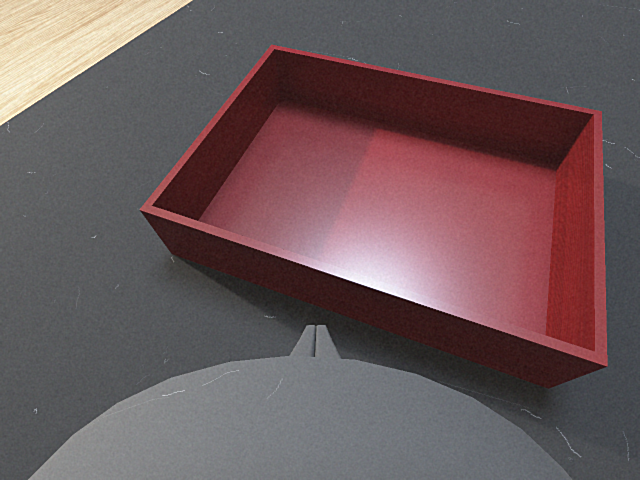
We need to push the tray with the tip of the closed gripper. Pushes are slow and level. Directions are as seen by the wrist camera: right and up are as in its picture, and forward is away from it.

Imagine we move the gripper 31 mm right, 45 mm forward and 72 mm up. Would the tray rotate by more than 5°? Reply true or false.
false
